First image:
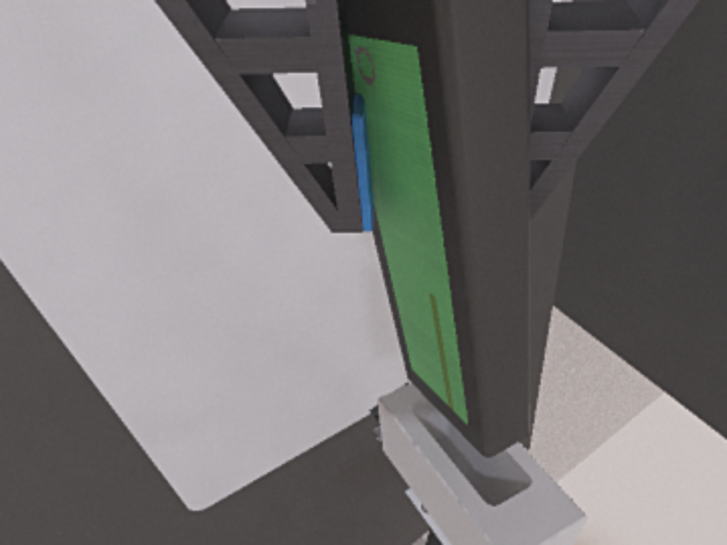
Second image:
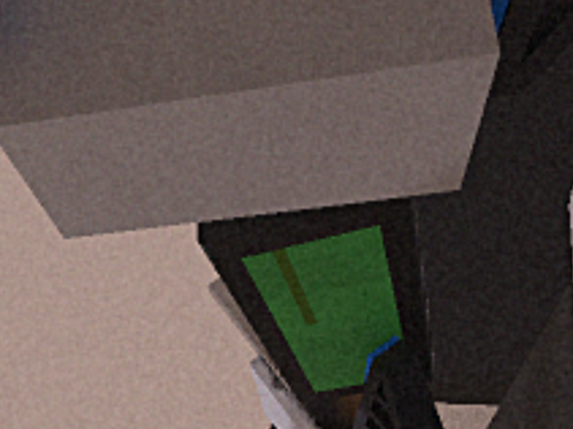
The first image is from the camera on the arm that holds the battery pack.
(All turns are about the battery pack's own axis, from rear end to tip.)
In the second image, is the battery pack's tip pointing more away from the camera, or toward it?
toward

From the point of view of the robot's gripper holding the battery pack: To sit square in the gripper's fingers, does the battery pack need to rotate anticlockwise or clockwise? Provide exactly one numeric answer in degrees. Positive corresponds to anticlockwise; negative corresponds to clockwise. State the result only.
-30

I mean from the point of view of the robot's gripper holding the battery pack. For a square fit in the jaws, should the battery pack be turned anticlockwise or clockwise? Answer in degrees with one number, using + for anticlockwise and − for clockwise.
-30

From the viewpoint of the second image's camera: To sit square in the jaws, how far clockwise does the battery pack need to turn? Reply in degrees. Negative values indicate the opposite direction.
-30
